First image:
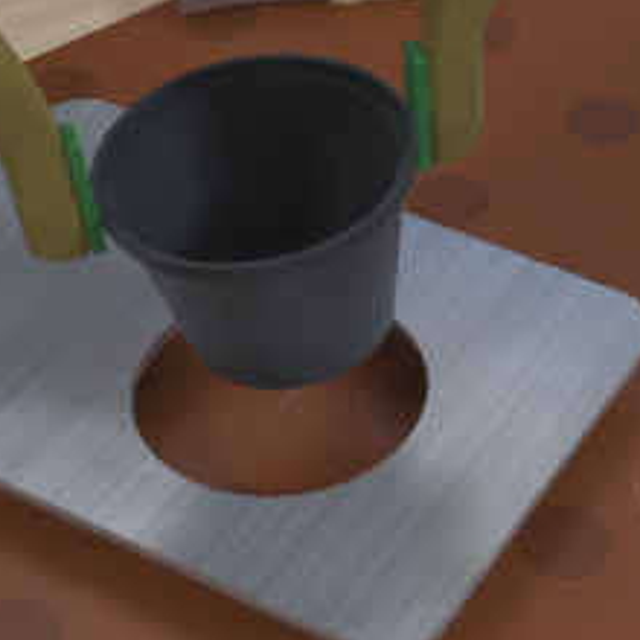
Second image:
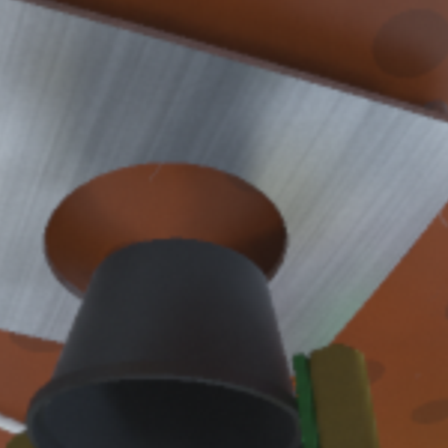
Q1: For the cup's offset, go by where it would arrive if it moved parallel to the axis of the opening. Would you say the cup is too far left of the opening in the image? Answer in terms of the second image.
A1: No
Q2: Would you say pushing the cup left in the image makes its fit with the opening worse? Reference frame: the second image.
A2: No
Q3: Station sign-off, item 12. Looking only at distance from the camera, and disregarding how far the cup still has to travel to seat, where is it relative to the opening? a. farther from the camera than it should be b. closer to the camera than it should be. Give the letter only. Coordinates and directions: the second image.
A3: b
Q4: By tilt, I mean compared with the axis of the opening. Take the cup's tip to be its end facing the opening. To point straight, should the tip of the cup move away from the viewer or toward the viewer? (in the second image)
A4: away
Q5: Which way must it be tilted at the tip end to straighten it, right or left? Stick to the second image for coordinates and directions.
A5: left
